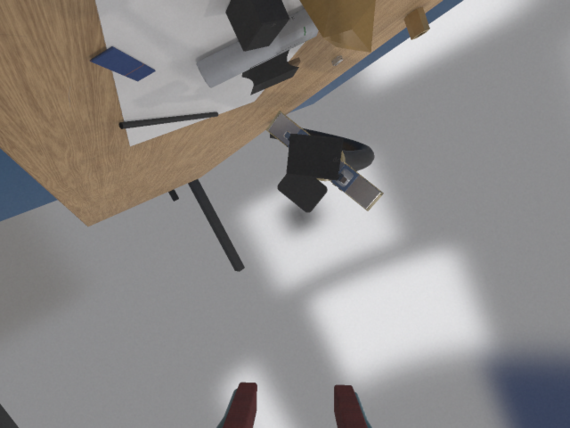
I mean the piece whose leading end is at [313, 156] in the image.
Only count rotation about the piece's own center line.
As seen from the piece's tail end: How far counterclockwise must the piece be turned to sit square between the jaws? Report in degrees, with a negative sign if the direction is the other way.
32
